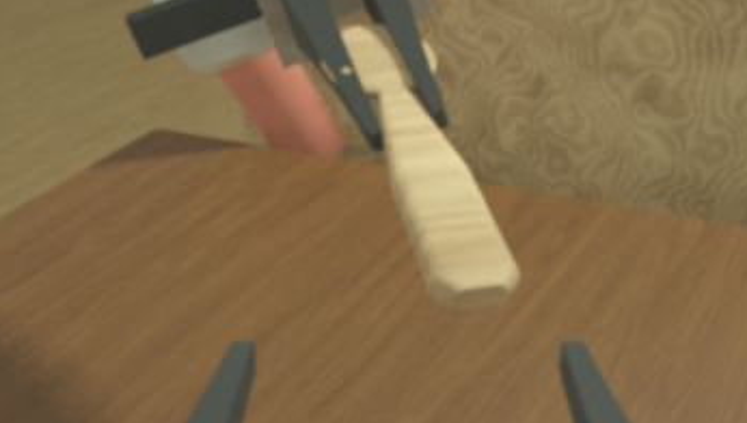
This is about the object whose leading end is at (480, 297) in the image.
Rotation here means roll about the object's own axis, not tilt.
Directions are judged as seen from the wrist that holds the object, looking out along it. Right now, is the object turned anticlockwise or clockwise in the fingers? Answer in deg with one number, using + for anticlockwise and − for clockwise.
13.6
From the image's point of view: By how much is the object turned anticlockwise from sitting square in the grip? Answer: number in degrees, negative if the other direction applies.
-13.6
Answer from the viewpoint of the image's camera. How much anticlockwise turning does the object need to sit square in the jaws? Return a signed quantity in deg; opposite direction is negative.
13.6
